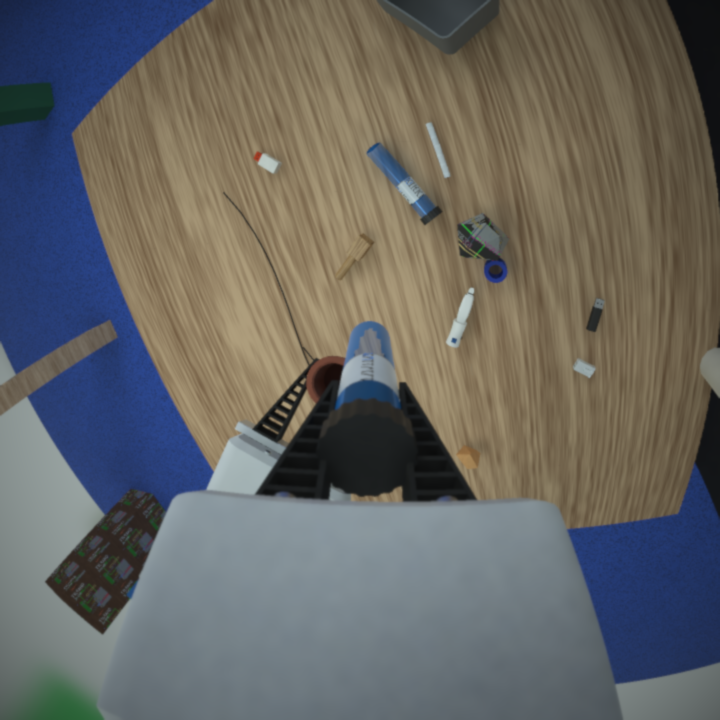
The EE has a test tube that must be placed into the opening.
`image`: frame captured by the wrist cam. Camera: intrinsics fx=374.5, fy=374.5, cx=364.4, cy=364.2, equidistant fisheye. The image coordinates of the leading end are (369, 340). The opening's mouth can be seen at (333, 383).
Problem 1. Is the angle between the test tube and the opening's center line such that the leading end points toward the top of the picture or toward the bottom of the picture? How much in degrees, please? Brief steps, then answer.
Leading end at (369, 340)
50 mm back along its center line: (369, 373)
If it were straight, that would be at (370, 332)
The difference has a component of 40.1 px toward the bottom of the picture
At about 2.36 px/mm, that's 40.1 / 2.36 = 17.0 mm
Its back end leans asin(17.0 / 50) = 20° that way, so its leading end points toward the top of the picture
Final answer: 20° up

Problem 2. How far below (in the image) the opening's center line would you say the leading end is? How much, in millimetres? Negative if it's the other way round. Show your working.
Leading end at (369, 340), opening at (333, 383)
Gap along the axis ≈ 10.7 mm
Pushed straight in, it lands at (369, 341)
Its miss has a component of 41.8 px toward the top of the picture
Scale that way ≈ 1.72 px/mm
Offset = 41.8 / 1.72 = 24.3 mm
Final answer: -24.3
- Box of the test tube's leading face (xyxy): [351, 322, 387, 357]
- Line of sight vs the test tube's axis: 16°
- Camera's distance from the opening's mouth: 21.9 cm
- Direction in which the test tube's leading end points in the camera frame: [0.02, -0.34, 0.94]
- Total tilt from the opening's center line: 20°
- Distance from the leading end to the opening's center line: 32.3 mm
